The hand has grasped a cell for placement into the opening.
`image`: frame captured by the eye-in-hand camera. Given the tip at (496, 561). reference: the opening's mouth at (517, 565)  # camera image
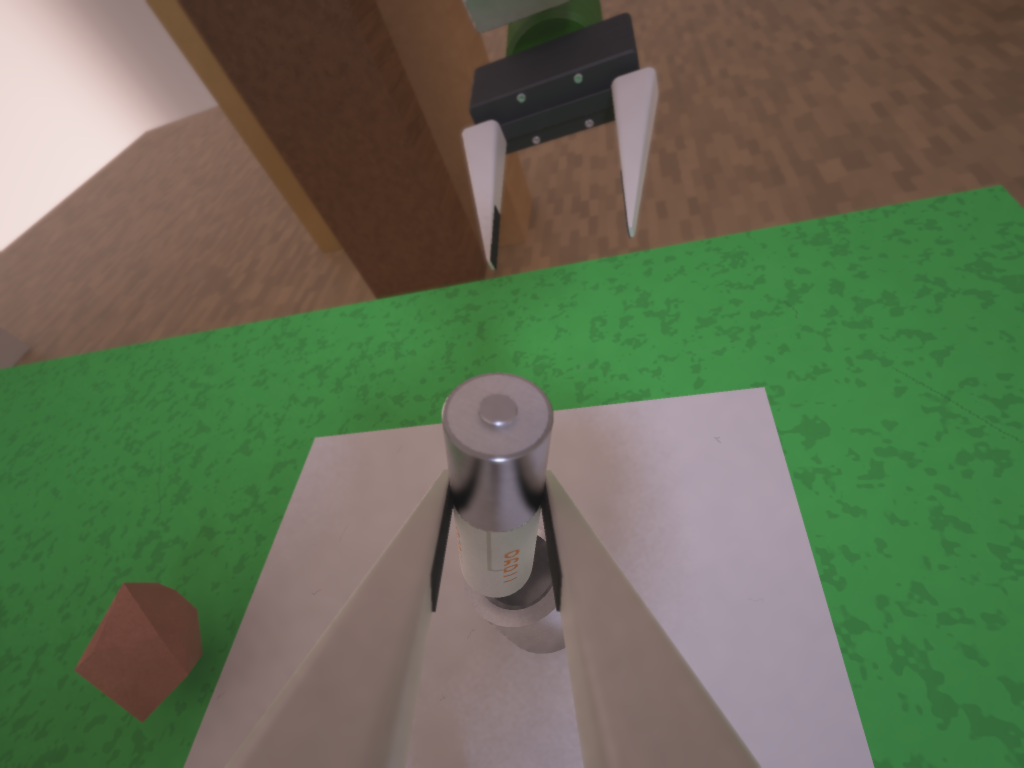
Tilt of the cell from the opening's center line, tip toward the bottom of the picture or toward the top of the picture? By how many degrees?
down, 1°
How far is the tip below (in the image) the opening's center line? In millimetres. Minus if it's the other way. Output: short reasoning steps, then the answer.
Tip at (496, 561), opening at (517, 565)
Gap along the axis ≈ 5.2 mm
Pushed straight in, it lands at (502, 567)
Its miss has a component of 0.6 px toward the bottom of the picture
Scale that way ≈ 3.33 px/mm
Offset = 0.6 / 3.33 = 0.2 mm
=> +0.2
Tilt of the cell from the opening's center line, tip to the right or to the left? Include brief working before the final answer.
Tip at (496, 561)
50 mm back along its center line: (497, 469)
If it were straight, that would be at (423, 476)
The difference has a component of 70.4 px to the right
At about 4.32 px/mm, that's 70.4 / 4.32 = 16.3 mm
Its rear end leans asin(16.3 / 50) = 19° that way, so its tip points to the left
=> left
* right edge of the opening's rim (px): (553, 560)
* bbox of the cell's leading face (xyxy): [460, 527, 532, 597]
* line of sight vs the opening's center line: 27°
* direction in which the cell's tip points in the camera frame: [-0.03, 0.66, 0.75]
